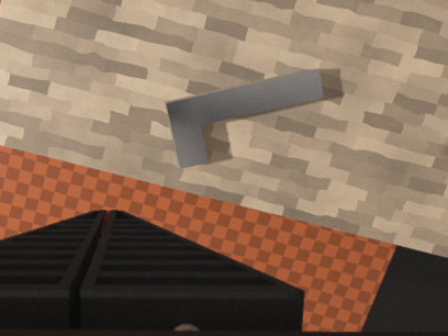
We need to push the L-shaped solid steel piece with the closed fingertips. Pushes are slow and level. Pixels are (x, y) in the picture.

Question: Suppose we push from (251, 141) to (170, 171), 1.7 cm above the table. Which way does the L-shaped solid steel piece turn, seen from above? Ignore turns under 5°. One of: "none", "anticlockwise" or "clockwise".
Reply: clockwise
